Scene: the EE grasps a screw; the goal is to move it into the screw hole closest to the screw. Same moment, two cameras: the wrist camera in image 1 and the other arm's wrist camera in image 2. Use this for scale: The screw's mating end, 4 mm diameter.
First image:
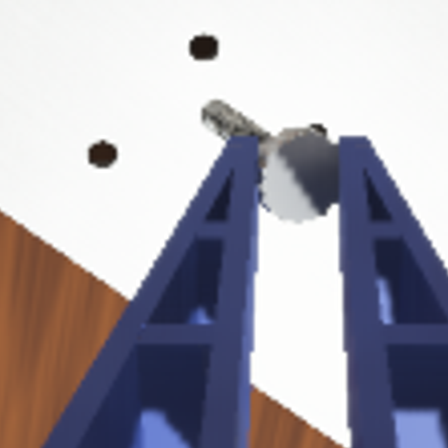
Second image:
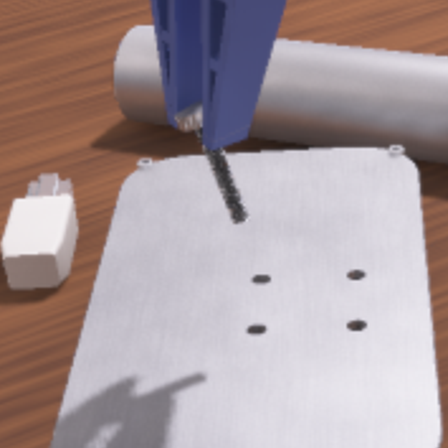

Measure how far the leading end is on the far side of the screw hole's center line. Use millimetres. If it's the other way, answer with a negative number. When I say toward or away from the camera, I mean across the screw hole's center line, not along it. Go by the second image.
-2

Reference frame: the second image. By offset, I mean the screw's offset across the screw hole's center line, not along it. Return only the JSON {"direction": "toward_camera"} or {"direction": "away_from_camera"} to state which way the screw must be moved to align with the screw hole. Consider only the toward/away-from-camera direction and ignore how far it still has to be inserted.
{"direction": "away_from_camera"}

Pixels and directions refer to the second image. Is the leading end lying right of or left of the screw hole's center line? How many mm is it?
Left, 1 mm

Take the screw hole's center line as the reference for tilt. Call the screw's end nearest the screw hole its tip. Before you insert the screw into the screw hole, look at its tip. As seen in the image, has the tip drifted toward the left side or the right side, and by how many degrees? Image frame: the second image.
The right side, 16 degrees

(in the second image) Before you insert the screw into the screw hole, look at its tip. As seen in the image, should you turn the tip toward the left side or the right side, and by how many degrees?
The left side, 16 degrees

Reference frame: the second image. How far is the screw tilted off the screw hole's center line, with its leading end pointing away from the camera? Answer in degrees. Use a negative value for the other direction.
-9

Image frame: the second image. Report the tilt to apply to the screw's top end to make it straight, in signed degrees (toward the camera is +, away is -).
+9°

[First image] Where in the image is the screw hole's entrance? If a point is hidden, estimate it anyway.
(204, 47)

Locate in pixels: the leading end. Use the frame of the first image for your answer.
(213, 114)

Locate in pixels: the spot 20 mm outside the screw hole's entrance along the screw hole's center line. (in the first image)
(215, 102)

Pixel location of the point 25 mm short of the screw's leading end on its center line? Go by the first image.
(302, 177)

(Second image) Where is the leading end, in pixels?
(241, 220)

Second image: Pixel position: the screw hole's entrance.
(256, 329)

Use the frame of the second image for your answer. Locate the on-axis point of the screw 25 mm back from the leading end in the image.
(197, 110)

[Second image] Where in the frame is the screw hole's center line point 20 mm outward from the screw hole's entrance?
(249, 249)

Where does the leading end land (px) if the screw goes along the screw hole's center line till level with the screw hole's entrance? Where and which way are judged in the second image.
(252, 334)

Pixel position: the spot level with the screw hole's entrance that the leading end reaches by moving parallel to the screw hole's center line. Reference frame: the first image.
(199, 35)
